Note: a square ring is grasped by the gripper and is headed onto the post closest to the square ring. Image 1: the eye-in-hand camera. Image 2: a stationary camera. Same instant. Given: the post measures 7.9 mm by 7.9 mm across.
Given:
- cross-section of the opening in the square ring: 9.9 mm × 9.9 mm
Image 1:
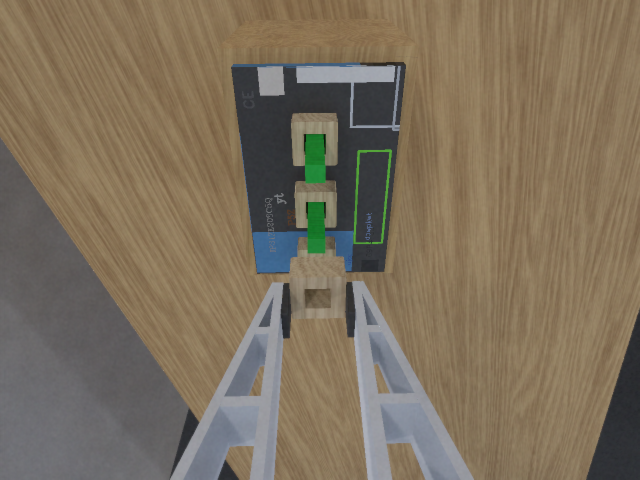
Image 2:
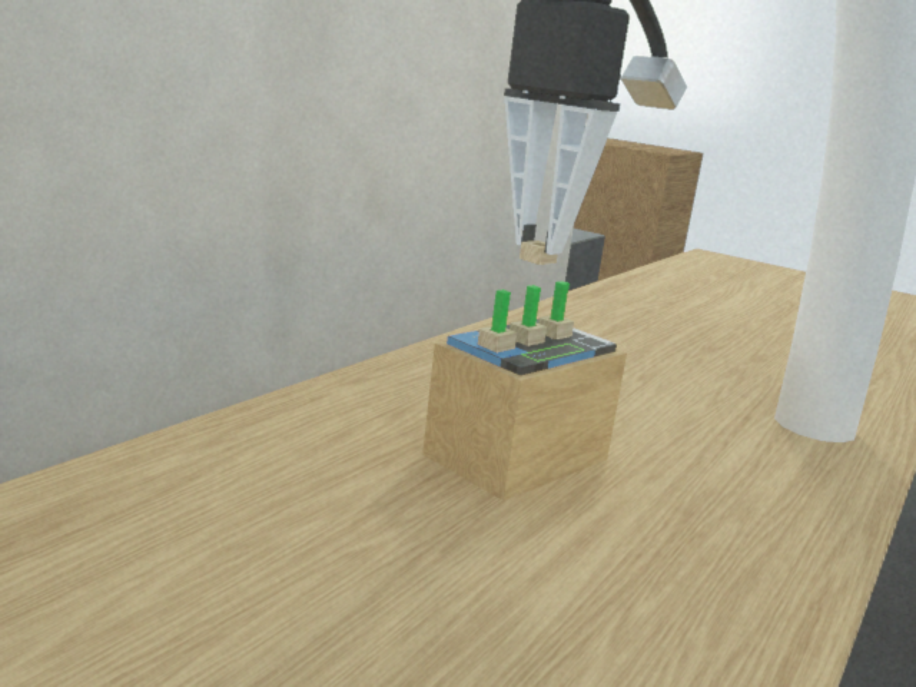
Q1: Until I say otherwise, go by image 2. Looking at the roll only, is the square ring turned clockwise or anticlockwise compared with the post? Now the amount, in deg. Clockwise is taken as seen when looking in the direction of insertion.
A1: 0°

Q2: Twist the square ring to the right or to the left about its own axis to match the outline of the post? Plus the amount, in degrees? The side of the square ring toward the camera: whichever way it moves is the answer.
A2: 0°

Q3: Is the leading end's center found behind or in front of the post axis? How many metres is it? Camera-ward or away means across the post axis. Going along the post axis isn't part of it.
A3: 0.0005 m in front

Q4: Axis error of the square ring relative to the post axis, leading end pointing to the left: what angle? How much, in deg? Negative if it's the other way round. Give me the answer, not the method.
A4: 0

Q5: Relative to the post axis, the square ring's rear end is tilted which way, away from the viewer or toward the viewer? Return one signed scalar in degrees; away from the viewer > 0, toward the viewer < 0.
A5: 0
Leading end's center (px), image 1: x=317, y=276
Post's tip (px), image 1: x=316, y=246
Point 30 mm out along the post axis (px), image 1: x=317, y=292
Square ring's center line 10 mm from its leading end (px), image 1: x=317, y=293
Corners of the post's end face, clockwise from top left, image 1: x=307, y=239, x=325, y=238, x=325, y=253, x=307, y=253
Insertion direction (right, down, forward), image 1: [-0.01, -0.57, 0.82]
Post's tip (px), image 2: x=534, y=286
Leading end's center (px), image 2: x=537, y=260
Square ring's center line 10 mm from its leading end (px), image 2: x=539, y=247
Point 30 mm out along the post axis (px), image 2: x=539, y=248
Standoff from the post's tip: 0.0205 m
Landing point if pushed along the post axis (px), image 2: x=534, y=286
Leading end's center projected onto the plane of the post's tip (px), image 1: x=317, y=246
